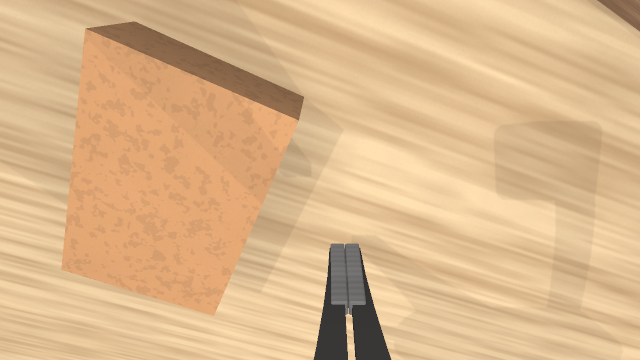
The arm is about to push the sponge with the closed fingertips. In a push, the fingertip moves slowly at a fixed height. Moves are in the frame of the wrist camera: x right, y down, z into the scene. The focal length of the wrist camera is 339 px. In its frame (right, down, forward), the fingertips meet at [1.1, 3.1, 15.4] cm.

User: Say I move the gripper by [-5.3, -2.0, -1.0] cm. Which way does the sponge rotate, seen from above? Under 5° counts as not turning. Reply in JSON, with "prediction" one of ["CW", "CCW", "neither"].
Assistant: {"prediction": "neither"}
